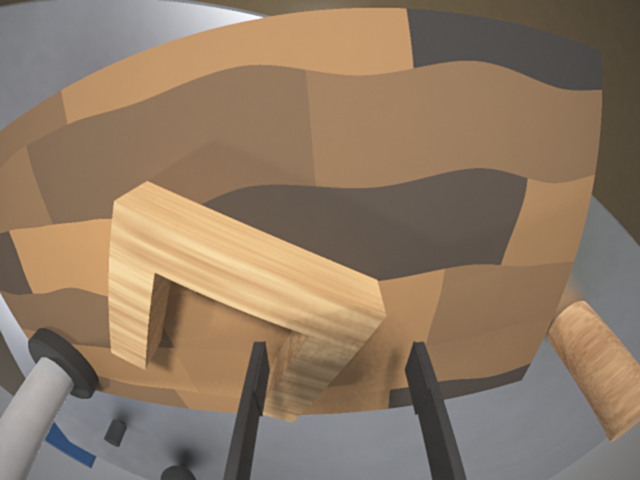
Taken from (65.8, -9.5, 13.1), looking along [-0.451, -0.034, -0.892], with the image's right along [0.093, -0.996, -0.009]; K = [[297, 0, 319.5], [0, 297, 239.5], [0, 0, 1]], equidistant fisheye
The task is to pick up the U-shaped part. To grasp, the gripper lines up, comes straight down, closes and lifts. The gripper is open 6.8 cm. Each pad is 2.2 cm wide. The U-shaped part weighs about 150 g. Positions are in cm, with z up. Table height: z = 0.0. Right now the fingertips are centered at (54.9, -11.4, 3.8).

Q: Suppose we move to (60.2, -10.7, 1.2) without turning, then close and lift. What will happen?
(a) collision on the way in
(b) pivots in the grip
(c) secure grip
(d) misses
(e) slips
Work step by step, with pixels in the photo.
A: Open fingertips: (261, 230) and (410, 233)
Their height above the table: 1.2 cm
Way in: a finger hits the U-shaped part at (254, 271).
Answer: a

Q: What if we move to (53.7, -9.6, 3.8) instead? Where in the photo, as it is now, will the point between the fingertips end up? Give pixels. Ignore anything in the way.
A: (300, 371)

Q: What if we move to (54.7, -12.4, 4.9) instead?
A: (361, 380)

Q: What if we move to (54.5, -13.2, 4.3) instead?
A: (376, 372)

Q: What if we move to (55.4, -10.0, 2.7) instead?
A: (313, 332)

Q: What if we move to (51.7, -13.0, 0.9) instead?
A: (356, 357)

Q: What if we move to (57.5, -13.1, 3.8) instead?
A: (387, 320)
